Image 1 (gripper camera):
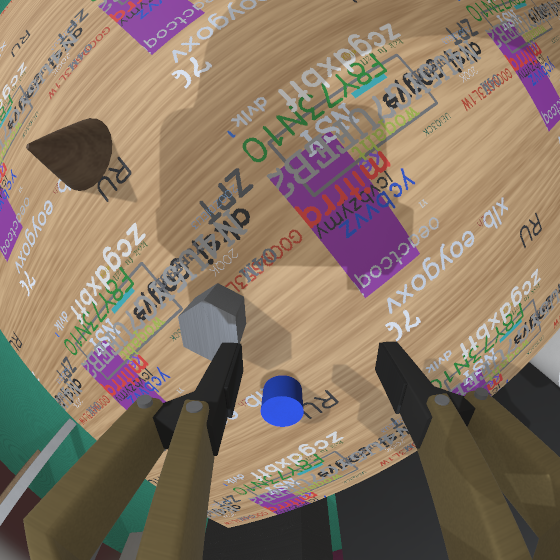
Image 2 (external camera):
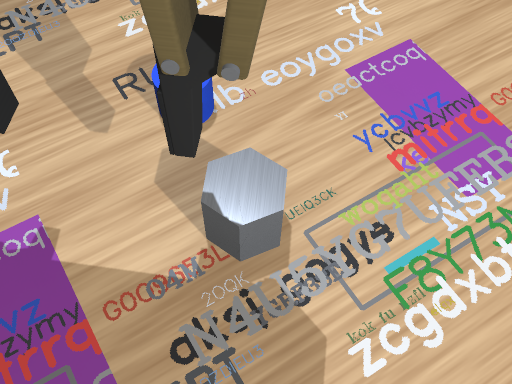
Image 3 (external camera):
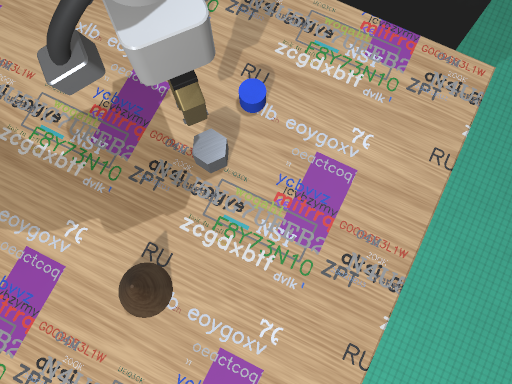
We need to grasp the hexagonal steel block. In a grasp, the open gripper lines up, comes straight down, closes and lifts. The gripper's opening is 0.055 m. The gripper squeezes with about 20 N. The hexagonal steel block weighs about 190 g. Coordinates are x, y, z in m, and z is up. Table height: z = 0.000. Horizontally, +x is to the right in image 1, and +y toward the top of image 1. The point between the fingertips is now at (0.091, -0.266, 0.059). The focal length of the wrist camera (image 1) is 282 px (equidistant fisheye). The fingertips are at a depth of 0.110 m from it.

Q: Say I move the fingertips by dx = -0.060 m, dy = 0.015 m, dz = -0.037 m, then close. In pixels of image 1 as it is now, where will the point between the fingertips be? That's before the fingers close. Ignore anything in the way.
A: (191, 291)

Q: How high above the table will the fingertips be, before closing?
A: 0.022 m

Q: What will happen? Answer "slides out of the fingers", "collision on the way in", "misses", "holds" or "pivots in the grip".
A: slides out of the fingers
